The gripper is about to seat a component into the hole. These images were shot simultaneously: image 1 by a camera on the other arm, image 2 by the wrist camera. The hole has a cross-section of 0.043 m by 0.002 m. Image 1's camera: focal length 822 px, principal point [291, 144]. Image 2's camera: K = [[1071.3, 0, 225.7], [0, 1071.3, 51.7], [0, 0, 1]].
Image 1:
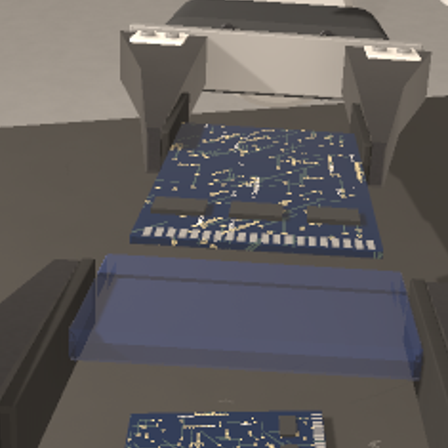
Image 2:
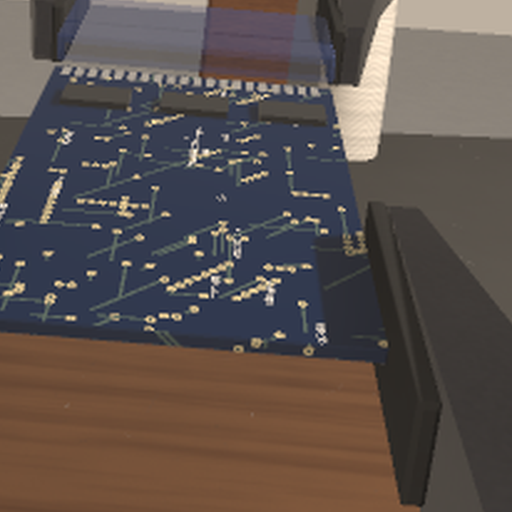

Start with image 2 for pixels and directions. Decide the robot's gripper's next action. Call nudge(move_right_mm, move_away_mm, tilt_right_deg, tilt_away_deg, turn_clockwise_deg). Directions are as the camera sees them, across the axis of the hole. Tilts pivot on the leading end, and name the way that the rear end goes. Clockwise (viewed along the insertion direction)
nudge(0.0, 0.0, 0, 0, 0)
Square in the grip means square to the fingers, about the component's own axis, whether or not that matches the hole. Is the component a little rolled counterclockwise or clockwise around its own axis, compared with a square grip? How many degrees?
0°
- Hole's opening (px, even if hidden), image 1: [253, 275]
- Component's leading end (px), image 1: [256, 247]
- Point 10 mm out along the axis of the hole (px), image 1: [256, 248]
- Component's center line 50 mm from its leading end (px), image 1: [266, 155]
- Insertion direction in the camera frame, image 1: [0.00, 0.30, -0.95]
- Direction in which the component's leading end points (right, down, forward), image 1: [0.00, 0.30, -0.95]
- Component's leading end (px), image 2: [193, 81]
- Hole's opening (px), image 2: [195, 59]
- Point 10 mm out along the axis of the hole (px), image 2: [193, 80]
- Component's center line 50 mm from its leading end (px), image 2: [173, 239]
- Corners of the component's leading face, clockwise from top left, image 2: [57, 64], [329, 88], [328, 97], [56, 74]
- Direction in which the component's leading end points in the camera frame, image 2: [0.01, -0.32, 0.95]
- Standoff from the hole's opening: 10.3 mm
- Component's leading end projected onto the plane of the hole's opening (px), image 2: [195, 59]
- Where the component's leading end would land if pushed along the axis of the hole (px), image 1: [253, 275]
